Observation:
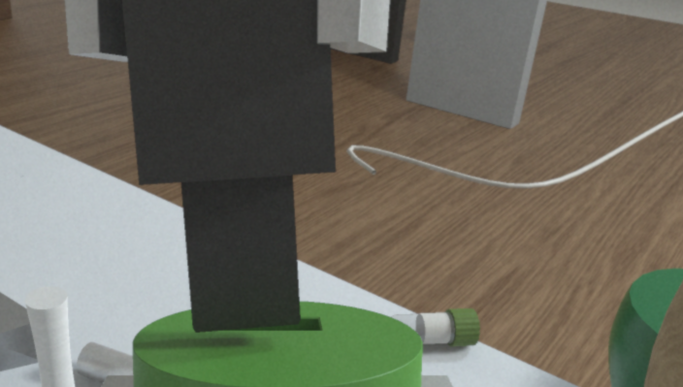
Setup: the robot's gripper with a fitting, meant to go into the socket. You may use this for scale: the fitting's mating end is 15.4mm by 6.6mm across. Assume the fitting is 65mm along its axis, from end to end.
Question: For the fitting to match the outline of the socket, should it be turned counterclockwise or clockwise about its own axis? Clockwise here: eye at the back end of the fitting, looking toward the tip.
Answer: clockwise
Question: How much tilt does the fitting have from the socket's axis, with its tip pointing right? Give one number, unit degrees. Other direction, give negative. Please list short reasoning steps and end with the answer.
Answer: Tip at [246, 322]
30 mm back along its center line: [232, 115]
If it were straight, that would be at [244, 114]
The difference has a component of 12.6 px left
At about 7.17 px/mm, that's 12.6 / 7.17 = 1.8 mm
Its back end leans asin(1.8 / 30) = 3° that way, so its tip points right
Answer: +3
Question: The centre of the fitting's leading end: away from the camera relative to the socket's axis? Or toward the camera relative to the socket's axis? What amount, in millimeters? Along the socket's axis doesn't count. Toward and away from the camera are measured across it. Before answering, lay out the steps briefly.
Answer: Tip at [246, 322], socket at [268, 323]
Gap along the axis ≈ 2.9 mm
Pushed straight in, it lands at [246, 341]
Its miss has a component of 18.0 px toward the camera
Scale that way ≈ 1.9 px/mm
Offset = 18.0 / 1.9 = 9.5 mm
Answer: 9.5 mm toward
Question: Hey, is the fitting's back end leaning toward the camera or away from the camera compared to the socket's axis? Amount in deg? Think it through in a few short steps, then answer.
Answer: If it were straight, the fitting would be seen about 74° from end-on
It's seen about 73° from end-on
Its back end leans 74 - 73 = 1° toward the camera, so its tip points away from the camera
Answer: 1° toward
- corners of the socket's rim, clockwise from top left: [219, 317], [318, 317], [320, 330], [215, 330]
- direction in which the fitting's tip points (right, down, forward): [0.06, 0.98, 0.17]
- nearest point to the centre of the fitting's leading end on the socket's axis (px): [268, 305]
